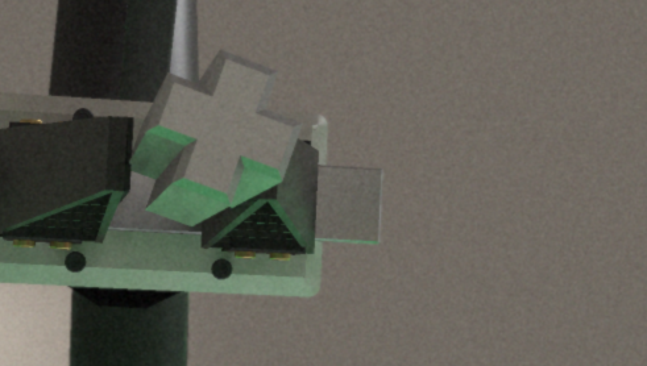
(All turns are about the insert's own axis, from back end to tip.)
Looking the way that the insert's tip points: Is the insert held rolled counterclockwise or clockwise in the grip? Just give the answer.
counterclockwise
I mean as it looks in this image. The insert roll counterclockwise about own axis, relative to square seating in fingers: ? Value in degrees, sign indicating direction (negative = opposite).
-17
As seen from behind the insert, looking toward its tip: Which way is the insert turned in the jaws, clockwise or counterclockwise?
counterclockwise
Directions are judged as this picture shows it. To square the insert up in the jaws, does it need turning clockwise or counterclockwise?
counterclockwise
